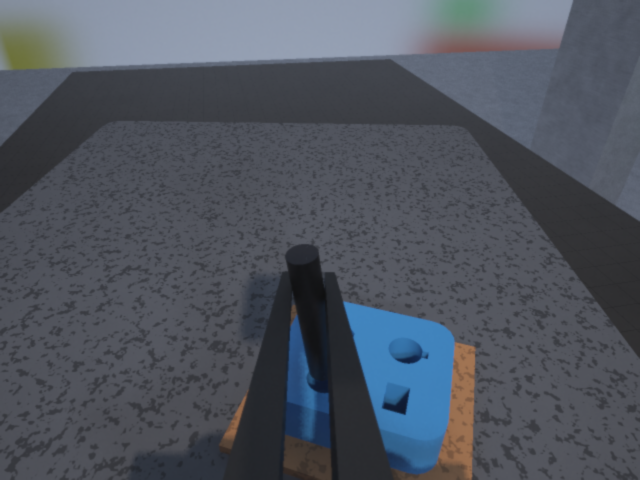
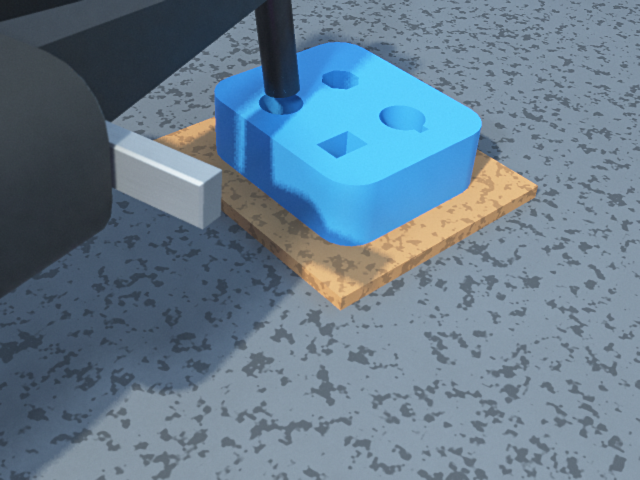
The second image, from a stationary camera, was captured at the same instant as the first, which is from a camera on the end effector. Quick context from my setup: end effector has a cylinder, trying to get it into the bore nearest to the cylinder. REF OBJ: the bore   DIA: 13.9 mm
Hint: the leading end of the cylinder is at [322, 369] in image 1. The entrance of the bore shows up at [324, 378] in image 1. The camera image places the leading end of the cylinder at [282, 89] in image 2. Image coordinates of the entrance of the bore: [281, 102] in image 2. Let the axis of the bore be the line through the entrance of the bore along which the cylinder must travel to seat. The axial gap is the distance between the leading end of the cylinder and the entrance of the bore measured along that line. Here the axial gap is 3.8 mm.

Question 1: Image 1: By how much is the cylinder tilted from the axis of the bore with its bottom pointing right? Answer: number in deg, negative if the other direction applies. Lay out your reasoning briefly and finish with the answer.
Bottom at [322, 369]
50 mm back along its center line: [305, 271]
If it were straight, that would be at [325, 269]
The difference has a component of 20.5 px left
At about 3.0 px/mm, that's 20.5 / 3.0 = 6.8 mm
Its rear end leans asin(6.8 / 50) = 8° that way, so its bottom points right
So: 8
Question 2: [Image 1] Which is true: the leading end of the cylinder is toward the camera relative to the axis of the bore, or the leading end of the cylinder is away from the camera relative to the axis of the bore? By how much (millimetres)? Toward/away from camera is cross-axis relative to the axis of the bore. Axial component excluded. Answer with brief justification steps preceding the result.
Image 1: bottom at [322, 369], bore at [324, 378]
Image 2: bottom at [282, 89], bore at [281, 102]
Let g be the gap along the axis, d the offset away from image 1's camera, and s the offset to the right in image 1
s ≈ -0.6 mm
In image 1 it looks 3.5 mm out along the axis: 0.62 g + 0.78 d = 3.5
In image 2 it looks 4.0 mm out along the axis: 0.86 g + 0.42 d - 0.3 s = 4.0
Solving: g = 3.7 mm, d = 1.6 mm
So: Away, 1.6 mm
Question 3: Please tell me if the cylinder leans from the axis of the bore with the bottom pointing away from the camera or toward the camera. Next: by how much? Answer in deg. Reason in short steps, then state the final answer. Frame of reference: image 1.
Bottom at [322, 369]
50 mm back along its center line: [305, 271]
If it were straight, that would be at [325, 269]
The difference has a component of 1.7 px toward the camera
At about 1.87 px/mm, that's 1.7 / 1.87 = 0.9 mm
Its rear end leans asin(0.9 / 50) = 1° that way, so its bottom points away from the camera
So: Away, 1°
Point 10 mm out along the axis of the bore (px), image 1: [324, 361]
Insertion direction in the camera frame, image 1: [-0.01, 0.84, 0.55]
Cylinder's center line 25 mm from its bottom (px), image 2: [273, 12]
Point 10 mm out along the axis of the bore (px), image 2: [281, 74]
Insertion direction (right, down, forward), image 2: [-0.05, 0.76, 0.64]
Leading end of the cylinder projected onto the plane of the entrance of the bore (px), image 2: [282, 100]
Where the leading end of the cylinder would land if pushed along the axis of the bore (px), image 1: [322, 375]
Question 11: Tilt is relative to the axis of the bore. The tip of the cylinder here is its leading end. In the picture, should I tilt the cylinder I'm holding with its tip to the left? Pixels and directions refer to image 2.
Yes
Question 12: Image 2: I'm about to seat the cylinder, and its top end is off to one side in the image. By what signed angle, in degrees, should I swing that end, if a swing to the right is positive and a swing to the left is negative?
7°
